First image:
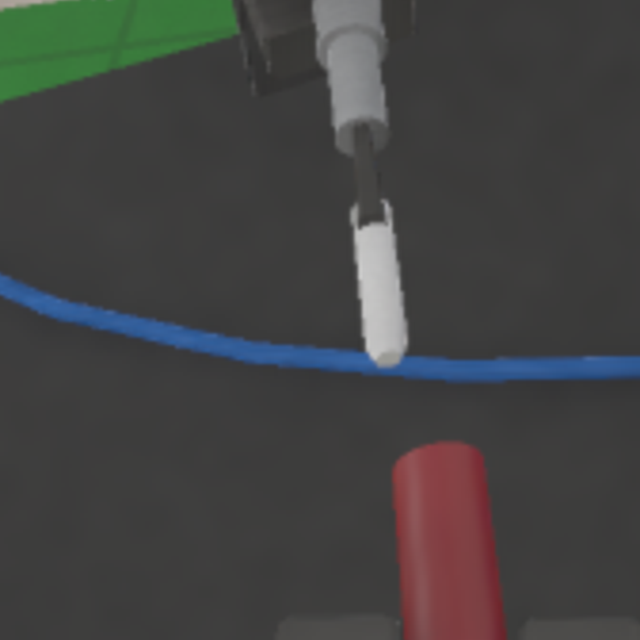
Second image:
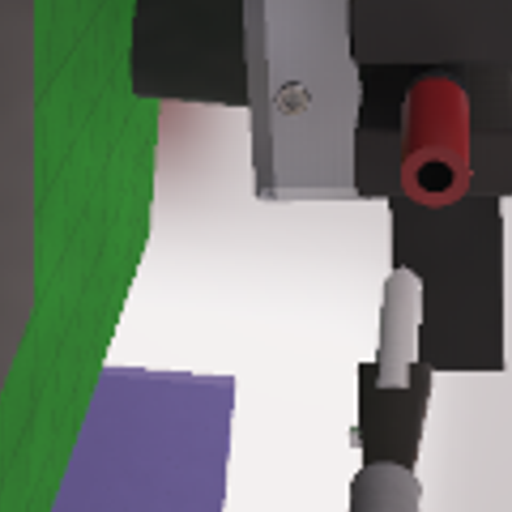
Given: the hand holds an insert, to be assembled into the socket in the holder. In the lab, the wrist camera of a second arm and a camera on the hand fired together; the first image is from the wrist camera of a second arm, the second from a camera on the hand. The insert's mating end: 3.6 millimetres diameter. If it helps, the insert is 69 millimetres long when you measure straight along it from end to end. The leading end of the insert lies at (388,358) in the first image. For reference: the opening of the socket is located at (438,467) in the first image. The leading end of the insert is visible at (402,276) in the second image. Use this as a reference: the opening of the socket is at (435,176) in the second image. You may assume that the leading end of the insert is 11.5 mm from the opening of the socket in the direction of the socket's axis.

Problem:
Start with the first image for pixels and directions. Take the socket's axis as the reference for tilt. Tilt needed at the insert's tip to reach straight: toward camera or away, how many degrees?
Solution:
Away, 2°
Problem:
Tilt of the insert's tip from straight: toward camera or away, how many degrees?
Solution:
Toward, 2°
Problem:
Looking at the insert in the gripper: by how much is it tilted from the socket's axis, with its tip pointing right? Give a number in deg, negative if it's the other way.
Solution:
+2
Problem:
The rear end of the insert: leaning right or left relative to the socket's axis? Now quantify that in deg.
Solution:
left, 2°
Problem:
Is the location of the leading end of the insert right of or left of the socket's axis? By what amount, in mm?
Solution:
left, 3.2 mm
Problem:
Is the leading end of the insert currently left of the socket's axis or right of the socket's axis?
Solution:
left
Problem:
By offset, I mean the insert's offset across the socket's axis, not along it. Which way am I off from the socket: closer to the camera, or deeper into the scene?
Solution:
Deeper into the scene.
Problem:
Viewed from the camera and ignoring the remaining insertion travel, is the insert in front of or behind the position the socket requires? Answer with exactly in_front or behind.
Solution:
behind
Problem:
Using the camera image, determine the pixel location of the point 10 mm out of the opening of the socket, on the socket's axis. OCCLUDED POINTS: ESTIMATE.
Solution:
(426,348)
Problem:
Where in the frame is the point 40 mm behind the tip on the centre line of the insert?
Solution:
(350,34)
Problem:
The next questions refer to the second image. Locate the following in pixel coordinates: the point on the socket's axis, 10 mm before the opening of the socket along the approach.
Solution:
(434,236)
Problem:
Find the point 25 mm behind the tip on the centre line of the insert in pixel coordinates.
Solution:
(386,489)
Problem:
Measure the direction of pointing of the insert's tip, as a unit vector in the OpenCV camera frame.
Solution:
[0.05, -0.45, 0.89]
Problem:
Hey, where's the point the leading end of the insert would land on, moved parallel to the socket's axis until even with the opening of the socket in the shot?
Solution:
(406,205)
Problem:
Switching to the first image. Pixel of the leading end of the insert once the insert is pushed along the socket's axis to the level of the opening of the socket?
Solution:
(398,495)
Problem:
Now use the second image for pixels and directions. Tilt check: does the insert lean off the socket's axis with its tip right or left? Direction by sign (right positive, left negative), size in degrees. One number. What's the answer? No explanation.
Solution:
+1
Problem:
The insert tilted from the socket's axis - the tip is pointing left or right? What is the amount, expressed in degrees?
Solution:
right, 1°
